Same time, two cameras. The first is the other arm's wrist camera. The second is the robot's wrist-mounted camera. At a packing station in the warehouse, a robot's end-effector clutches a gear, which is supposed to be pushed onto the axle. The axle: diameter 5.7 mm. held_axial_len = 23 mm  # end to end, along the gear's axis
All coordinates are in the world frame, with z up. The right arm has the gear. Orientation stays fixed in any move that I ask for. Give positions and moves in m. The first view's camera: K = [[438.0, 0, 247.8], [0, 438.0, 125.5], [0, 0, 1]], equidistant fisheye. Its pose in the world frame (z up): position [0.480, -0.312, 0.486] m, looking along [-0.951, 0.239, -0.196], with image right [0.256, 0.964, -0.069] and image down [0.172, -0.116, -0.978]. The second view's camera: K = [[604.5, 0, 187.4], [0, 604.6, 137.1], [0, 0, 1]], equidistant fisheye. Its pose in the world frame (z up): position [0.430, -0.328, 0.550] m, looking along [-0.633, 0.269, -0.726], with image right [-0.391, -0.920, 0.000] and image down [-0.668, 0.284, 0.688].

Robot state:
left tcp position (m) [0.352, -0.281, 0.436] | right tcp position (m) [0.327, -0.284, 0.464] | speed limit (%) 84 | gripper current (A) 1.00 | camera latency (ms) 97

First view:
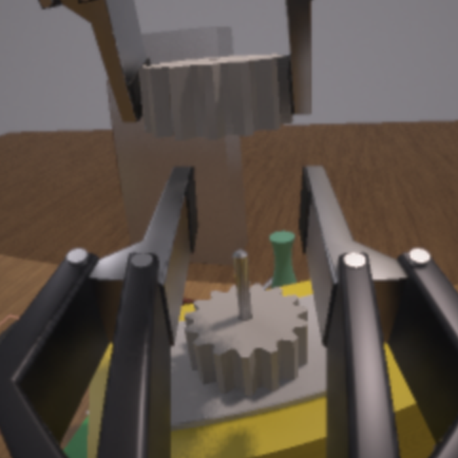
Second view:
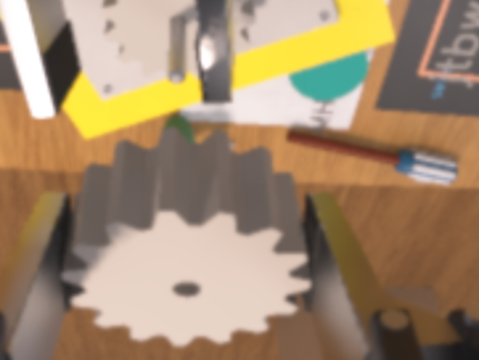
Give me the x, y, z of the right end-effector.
[0.327, -0.284, 0.464]
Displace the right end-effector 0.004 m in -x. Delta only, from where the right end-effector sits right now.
[-0.004, 0.000, 0.000]
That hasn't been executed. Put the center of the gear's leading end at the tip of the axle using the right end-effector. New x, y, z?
[0.327, -0.280, 0.411]
